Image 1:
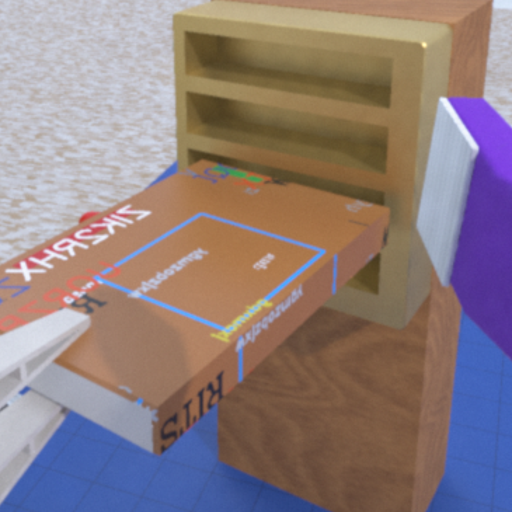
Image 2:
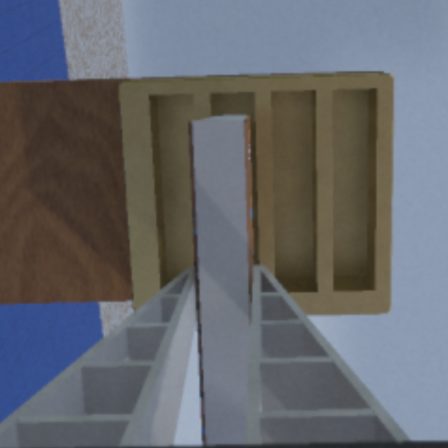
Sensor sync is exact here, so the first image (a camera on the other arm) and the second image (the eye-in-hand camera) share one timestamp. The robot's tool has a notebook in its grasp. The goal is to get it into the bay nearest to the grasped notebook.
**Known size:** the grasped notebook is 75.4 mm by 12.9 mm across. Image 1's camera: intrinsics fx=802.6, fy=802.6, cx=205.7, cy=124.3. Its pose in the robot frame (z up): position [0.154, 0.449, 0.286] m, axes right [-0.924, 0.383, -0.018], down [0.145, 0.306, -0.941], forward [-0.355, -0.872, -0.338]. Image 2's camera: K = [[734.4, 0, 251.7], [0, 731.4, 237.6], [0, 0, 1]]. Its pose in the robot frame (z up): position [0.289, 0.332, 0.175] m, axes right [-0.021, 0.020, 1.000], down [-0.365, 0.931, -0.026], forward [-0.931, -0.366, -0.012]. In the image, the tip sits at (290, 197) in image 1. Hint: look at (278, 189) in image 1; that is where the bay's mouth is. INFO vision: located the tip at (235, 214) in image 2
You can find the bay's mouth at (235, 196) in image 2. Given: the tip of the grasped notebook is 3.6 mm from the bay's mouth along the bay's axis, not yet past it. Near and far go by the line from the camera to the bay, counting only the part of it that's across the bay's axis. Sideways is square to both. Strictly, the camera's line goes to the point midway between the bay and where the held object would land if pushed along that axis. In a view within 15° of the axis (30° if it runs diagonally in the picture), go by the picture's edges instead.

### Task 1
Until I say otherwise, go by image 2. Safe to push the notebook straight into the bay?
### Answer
No. Tilt the notebook's tail end 3° toward the bottom of the picture, pivoting on its tip. Shift the notebook 6.5 mm toward the top of the picture. Then push it straight in.
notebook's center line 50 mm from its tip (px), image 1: (207, 254)
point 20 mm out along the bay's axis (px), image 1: (251, 210)
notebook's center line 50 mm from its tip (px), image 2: (232, 237)
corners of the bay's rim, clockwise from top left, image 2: (209, 93), (254, 91), (260, 293), (218, 294)
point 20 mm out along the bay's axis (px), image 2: (234, 206)
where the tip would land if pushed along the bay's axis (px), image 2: (235, 212)
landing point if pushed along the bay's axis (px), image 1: (294, 194)
